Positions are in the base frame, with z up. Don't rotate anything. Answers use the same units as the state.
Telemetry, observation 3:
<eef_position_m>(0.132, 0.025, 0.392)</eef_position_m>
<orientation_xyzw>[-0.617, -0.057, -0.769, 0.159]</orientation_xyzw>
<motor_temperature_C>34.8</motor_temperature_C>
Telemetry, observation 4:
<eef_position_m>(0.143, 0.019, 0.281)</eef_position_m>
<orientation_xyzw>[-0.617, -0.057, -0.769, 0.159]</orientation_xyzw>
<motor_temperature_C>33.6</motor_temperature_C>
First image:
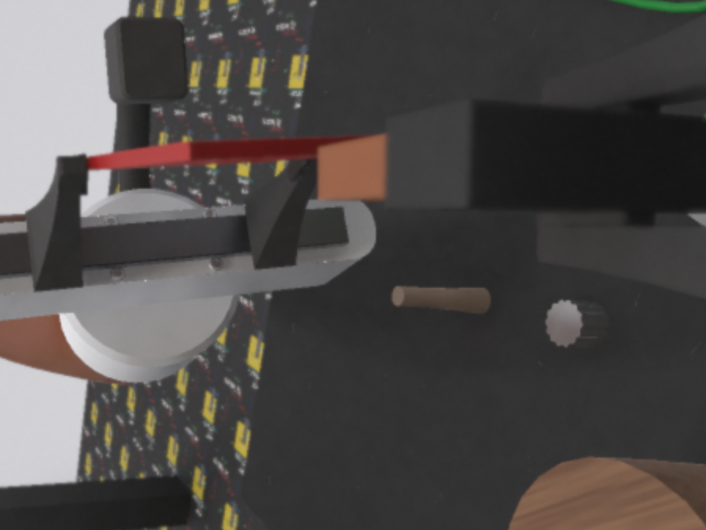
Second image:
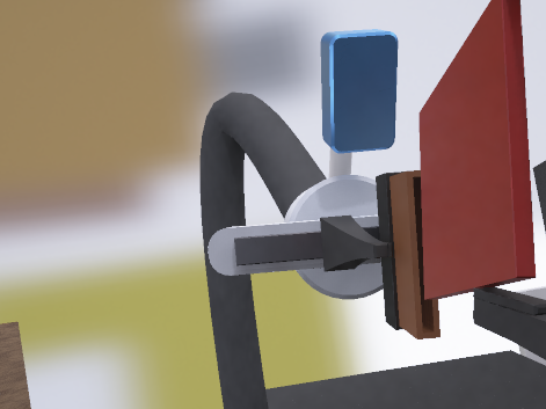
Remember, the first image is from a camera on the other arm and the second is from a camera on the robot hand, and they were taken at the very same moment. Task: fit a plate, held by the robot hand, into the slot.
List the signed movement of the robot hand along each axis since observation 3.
(0.011, -0.006, -0.111)
